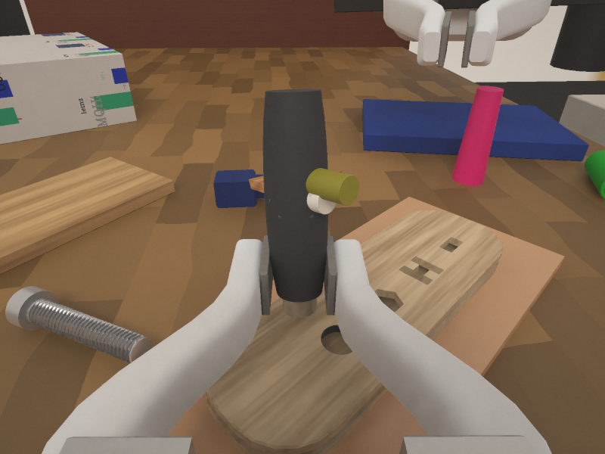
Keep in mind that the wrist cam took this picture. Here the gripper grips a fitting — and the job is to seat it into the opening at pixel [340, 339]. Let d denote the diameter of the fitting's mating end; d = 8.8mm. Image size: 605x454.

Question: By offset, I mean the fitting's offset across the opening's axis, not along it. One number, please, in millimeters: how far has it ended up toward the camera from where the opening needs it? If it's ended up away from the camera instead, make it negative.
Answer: -3 mm
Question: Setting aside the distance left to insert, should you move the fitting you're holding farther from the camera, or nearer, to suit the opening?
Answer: Nearer
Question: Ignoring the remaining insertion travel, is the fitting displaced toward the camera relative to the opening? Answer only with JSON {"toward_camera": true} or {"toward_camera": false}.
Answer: {"toward_camera": false}
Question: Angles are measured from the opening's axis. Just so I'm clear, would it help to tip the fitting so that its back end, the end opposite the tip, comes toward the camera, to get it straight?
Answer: Yes
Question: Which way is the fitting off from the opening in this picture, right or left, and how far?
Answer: Left, 11 mm
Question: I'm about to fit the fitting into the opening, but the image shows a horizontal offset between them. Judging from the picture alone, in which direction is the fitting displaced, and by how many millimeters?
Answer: Left, 11 mm.
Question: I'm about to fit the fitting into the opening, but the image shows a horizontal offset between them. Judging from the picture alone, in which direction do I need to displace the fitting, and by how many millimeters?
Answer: Right, 11 mm.
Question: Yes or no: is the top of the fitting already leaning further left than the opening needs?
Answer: yes
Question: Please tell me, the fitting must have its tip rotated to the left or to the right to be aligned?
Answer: To the left.
